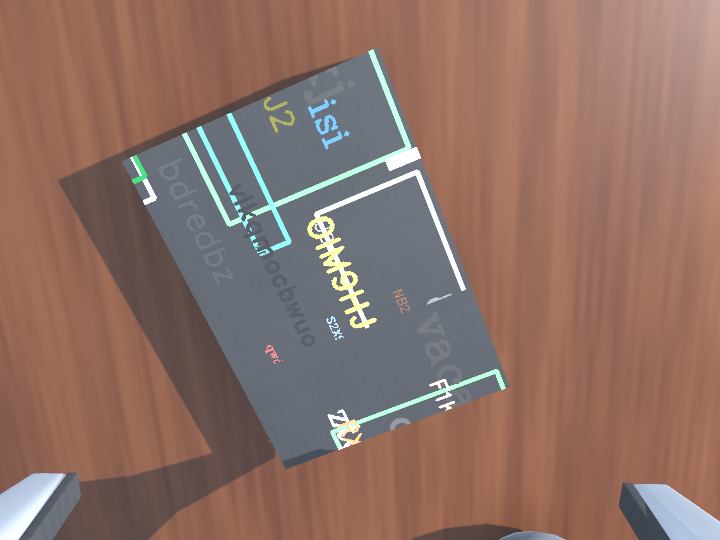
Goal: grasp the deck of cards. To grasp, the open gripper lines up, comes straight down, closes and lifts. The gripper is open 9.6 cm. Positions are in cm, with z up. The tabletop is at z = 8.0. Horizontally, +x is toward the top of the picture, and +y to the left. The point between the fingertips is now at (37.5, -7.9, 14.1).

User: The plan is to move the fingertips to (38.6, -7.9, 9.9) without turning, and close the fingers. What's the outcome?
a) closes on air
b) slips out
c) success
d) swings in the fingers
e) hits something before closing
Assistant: a

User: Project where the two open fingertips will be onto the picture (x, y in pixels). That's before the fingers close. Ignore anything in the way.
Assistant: (151, 331) and (557, 339)

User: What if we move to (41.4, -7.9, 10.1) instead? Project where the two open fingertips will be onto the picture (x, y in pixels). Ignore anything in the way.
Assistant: (134, 216) and (568, 225)

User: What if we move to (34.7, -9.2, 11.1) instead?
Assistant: (205, 504) and (610, 511)
